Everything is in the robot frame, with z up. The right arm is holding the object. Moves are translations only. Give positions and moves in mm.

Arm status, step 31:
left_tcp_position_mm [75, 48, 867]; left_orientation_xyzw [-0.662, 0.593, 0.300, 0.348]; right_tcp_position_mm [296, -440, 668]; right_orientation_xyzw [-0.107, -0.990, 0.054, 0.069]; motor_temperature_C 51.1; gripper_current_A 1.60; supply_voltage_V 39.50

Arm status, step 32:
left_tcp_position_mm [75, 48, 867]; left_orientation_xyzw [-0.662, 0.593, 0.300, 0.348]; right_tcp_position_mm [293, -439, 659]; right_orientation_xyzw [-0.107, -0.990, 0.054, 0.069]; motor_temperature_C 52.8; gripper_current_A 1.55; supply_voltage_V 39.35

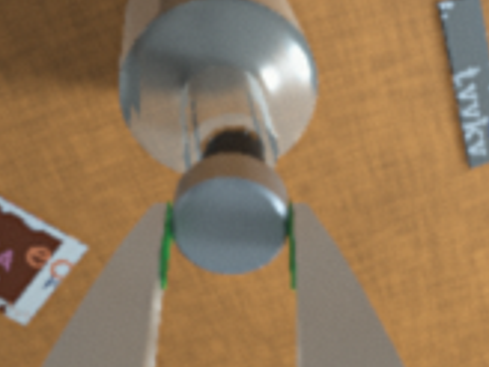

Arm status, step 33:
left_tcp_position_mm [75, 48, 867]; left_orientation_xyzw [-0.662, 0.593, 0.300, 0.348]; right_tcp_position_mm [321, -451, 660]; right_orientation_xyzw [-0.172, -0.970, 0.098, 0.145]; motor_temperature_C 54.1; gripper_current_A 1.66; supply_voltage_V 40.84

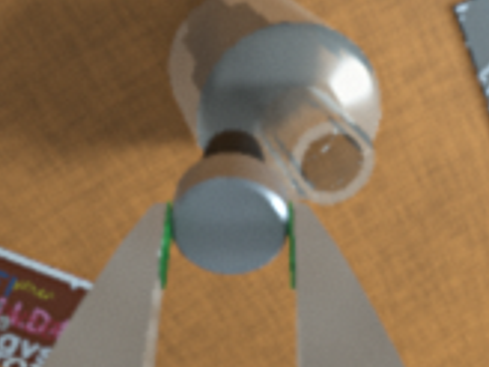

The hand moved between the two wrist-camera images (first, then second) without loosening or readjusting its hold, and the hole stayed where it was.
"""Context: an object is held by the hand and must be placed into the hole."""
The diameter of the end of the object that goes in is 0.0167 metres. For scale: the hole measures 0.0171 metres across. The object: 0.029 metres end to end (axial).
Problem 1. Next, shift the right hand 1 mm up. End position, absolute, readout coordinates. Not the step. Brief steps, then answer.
Now at [321, -451, 660]
Move by [0, 0, 1]
x: 321 + 0 = 321
y: -451 + 0 = -451
z: 660 + 1 = 661
=> [321, -451, 661]
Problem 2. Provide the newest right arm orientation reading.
[-0.172, -0.970, 0.098, 0.145]
